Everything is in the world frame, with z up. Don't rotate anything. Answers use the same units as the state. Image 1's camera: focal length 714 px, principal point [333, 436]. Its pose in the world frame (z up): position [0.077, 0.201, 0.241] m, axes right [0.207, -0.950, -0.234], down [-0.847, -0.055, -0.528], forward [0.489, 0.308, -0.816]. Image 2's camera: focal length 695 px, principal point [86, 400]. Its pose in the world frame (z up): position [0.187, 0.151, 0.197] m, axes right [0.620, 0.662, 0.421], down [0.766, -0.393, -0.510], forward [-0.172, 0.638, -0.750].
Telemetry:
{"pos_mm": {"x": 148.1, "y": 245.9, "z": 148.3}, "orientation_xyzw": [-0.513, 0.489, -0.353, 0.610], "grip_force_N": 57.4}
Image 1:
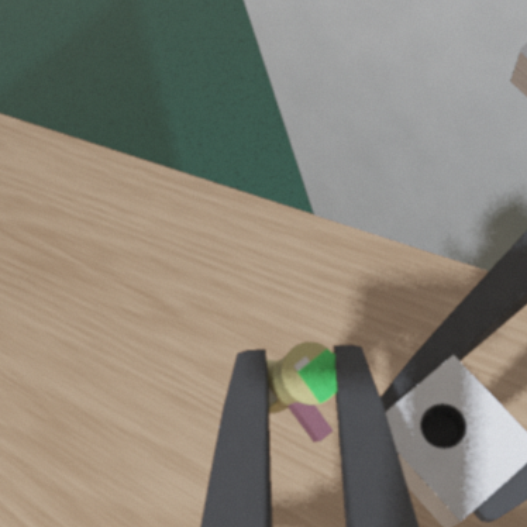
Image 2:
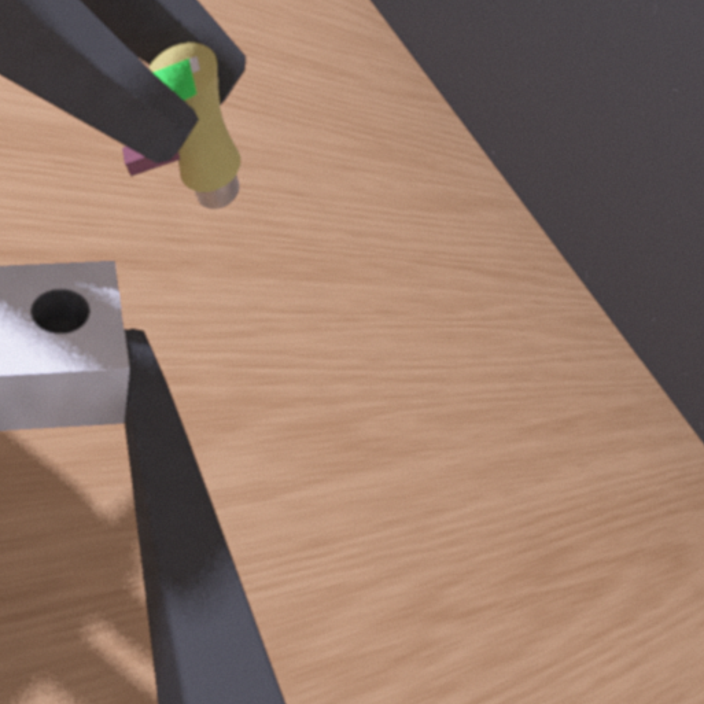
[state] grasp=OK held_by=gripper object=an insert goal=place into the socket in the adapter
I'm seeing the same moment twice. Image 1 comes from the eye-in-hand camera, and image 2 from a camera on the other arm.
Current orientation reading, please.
[-0.513, 0.489, -0.353, 0.610]
